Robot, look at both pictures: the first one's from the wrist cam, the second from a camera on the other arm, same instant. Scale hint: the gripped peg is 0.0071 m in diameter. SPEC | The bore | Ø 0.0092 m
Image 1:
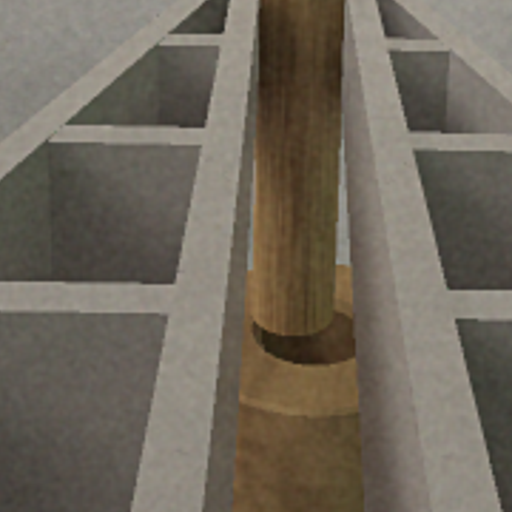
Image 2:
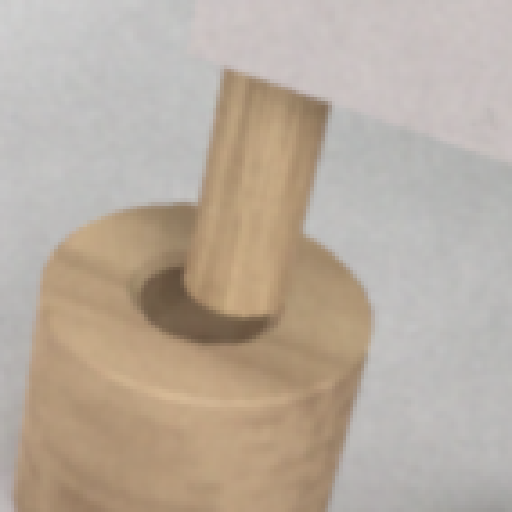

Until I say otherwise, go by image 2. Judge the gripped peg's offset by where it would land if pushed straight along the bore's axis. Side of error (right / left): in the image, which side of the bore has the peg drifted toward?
Right
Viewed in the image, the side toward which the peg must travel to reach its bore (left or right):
Left
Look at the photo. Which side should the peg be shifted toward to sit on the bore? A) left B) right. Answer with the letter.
A
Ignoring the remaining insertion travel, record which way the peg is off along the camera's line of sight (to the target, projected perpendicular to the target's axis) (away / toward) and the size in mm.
Toward, 1.8 mm
